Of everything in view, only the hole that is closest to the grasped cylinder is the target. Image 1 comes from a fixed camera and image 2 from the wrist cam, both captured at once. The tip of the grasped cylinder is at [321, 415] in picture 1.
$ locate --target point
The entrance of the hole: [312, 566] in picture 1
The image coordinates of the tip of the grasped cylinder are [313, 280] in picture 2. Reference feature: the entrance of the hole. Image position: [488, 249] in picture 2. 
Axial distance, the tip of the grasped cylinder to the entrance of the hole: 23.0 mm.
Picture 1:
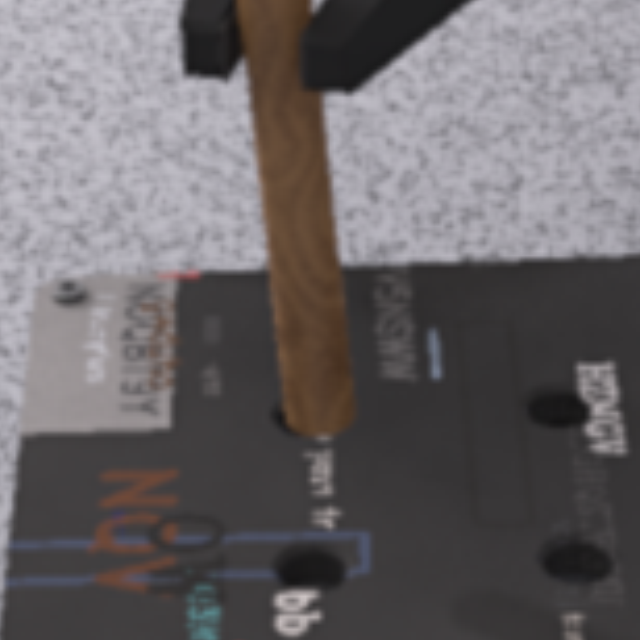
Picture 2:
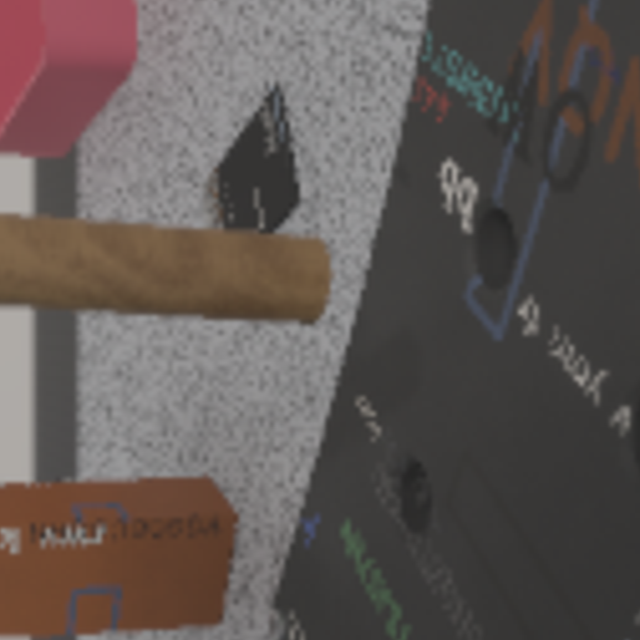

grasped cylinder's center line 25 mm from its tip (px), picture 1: [304, 262]
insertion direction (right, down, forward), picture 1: [0.08, 0.83, 0.56]
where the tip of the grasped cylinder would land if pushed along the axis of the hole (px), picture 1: [327, 551]
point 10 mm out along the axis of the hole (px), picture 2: [412, 249]

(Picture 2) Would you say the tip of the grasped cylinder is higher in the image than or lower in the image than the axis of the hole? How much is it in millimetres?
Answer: lower, 3 mm

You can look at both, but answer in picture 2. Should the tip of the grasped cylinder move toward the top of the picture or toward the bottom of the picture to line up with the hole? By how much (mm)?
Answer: up, 3 mm
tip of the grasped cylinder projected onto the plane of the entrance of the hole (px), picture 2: [496, 278]
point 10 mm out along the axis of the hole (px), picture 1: [310, 508]

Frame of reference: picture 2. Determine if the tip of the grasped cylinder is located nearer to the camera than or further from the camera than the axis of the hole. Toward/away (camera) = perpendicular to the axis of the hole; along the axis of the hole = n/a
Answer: nearer
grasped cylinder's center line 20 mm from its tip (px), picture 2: [133, 268]
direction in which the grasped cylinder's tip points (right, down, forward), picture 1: [0.13, 0.81, 0.58]

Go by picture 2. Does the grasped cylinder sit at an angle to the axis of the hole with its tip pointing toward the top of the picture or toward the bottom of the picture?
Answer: down

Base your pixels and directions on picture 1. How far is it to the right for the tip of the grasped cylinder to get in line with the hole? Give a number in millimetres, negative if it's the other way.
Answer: -2

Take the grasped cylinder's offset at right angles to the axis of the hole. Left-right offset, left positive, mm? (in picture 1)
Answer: -2 mm

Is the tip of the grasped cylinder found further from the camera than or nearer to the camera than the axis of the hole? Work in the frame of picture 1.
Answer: further

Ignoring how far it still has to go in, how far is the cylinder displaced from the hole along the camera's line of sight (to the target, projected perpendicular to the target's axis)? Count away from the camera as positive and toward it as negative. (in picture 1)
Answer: +3 mm
